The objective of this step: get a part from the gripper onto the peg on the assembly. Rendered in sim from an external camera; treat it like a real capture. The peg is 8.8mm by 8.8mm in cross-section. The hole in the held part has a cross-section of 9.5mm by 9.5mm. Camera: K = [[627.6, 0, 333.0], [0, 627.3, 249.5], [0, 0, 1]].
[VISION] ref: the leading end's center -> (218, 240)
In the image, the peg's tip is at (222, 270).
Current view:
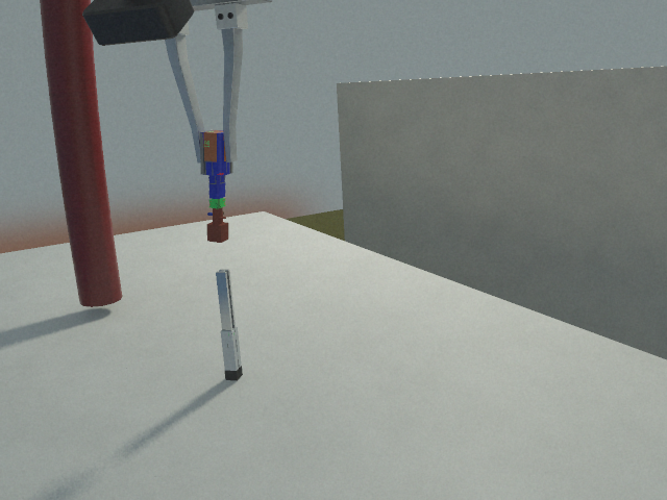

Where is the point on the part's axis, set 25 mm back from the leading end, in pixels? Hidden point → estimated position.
(217, 210)

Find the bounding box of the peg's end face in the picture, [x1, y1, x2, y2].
[216, 269, 228, 272]

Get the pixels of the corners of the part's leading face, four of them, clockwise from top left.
(206, 241), (214, 237), (229, 239), (221, 243)

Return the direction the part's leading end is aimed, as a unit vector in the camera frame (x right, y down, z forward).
[-0.04, 0.96, 0.28]

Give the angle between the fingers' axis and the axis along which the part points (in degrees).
6

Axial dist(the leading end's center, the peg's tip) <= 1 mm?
no

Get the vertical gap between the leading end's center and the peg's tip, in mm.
25.6

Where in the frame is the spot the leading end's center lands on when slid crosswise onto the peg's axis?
(219, 240)

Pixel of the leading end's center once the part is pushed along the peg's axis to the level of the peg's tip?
(221, 269)

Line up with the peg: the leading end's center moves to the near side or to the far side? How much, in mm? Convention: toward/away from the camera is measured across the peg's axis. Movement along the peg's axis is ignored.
Hard to tell from this view: somewhere between 9.0 mm to the near side and 5.0 mm to the far side. I'd look again from closer, or from another side.

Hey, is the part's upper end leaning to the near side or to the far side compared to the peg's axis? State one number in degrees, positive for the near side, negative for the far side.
2

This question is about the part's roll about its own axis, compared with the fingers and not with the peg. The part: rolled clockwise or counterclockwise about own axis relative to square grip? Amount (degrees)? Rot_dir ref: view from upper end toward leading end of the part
Can't tell exactly from this view: somewhere between 19° clockwise and 11° counterclockwise. A closer look or another angle would help.

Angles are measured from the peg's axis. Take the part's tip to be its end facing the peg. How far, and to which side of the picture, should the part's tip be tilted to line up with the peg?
5° to the right

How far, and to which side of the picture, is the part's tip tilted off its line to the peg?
5° to the left

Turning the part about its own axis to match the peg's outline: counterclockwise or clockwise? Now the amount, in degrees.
Can't tell exactly from this view: somewhere between 1° clockwise and 29° counterclockwise. I'd look again from closer, or from another side.

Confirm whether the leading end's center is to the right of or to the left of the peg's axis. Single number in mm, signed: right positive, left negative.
-1.1
